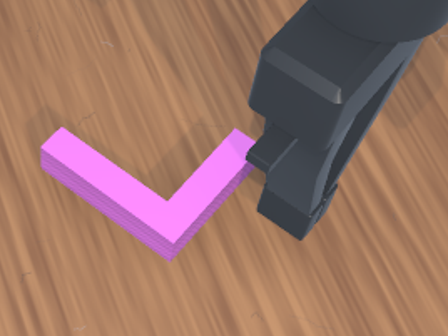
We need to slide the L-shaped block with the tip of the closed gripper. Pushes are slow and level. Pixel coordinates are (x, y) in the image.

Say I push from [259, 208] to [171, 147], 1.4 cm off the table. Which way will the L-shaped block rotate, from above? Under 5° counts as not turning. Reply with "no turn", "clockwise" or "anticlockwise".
anticlockwise
